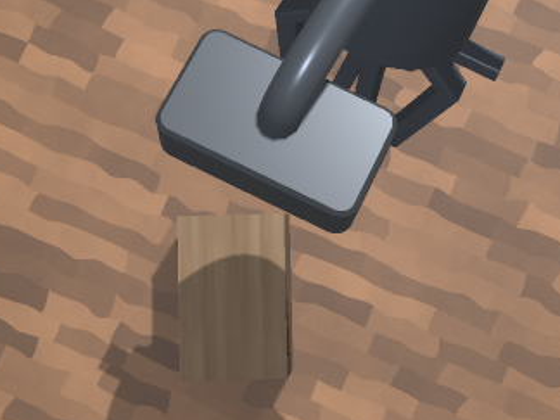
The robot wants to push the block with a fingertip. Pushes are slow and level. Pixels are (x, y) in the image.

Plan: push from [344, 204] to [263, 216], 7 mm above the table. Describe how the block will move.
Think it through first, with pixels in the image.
In the image, it goes mostly left.
The center of mass is at [237, 294].
The push's line passes above the center of mass.
Pushing left, above the center of mass, turns it counterclockwise.
Answer: It slides, and turns counterclockwise by about 15° (seen from above).
